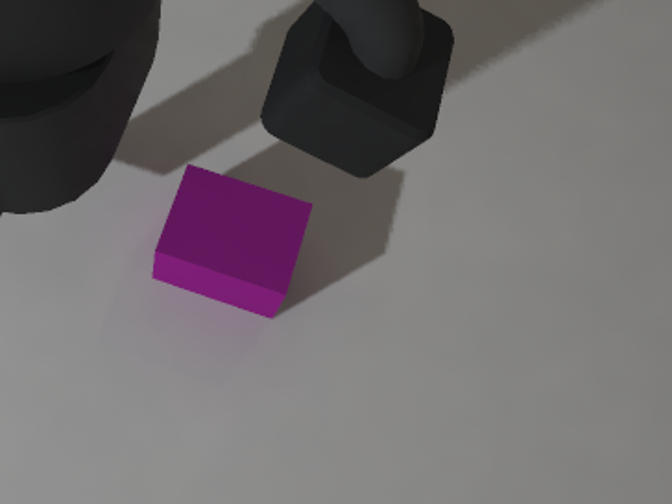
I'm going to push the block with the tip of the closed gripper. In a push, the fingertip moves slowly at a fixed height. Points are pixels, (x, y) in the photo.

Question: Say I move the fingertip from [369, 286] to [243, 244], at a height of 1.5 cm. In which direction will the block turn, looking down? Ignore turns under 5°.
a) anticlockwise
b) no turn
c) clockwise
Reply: b
